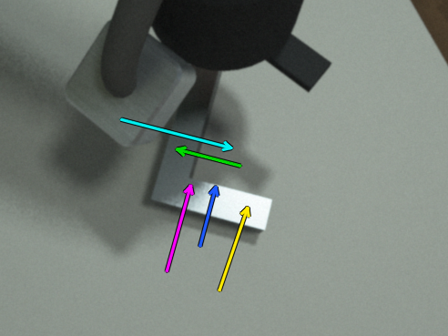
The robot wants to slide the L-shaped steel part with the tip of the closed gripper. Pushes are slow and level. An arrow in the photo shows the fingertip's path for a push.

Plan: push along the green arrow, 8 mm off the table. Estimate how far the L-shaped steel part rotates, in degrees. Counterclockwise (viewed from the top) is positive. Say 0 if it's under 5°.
0
